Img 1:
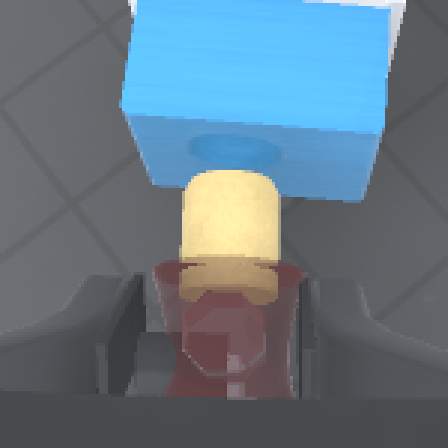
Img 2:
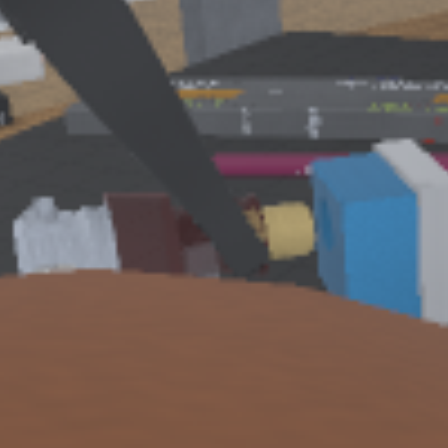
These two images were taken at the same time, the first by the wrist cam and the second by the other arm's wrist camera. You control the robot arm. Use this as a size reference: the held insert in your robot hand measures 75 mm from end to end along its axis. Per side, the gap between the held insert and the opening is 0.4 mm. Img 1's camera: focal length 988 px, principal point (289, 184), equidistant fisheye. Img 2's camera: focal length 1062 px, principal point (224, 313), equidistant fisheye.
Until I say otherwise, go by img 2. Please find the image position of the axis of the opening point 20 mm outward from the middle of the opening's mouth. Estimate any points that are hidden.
(250, 235)

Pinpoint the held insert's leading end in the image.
(307, 227)

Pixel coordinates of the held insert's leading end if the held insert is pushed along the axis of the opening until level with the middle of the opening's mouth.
(326, 225)

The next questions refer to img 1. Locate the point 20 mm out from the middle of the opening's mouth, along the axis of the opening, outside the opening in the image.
(221, 286)

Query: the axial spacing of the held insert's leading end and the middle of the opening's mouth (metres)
0.0049 m

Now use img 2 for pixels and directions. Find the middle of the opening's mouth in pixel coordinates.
(326, 224)

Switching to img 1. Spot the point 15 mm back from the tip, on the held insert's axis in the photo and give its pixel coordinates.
(229, 285)

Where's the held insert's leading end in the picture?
(231, 184)

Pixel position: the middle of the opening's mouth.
(234, 152)

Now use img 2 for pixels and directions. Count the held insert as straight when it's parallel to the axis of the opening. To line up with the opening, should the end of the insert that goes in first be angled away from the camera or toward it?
toward

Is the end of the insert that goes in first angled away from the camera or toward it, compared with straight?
away

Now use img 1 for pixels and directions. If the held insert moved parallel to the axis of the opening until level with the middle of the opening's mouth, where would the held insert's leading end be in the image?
(235, 152)

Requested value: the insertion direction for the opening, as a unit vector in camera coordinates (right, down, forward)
[0.08, -0.95, 0.30]
